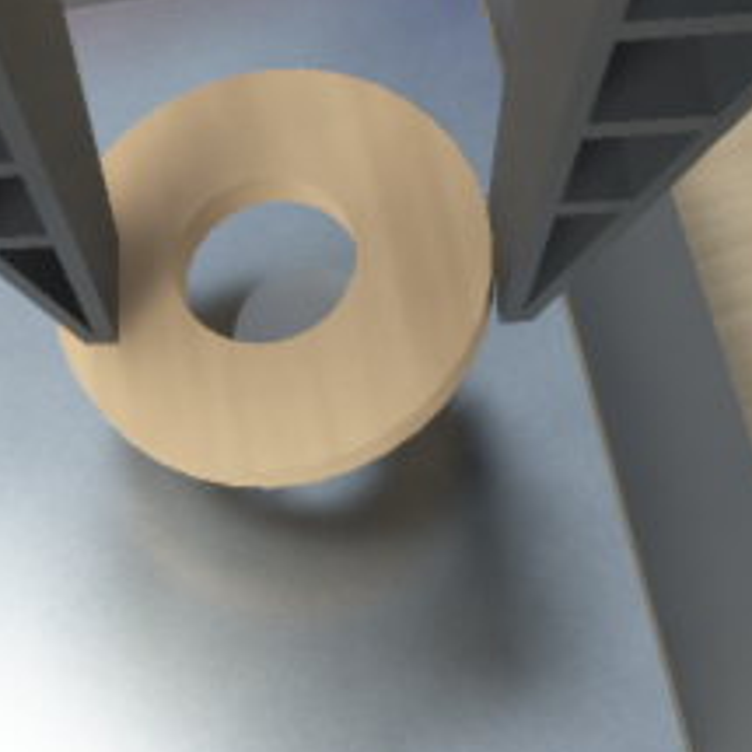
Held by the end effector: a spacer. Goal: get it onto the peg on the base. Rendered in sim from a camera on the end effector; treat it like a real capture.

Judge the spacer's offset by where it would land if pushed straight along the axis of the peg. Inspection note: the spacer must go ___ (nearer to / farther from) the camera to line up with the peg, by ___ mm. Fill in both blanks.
Nearer to, 4 mm

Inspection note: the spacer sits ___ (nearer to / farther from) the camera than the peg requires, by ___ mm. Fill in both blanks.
Farther from, 4 mm

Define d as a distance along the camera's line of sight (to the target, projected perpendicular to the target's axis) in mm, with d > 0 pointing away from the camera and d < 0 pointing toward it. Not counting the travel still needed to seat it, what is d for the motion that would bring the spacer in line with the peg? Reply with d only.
-4

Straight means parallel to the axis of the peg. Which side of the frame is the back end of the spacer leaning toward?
Left

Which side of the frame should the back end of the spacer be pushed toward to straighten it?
Right

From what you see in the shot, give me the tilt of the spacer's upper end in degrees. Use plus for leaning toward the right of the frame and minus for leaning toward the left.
-8°

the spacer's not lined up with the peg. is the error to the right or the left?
to the left
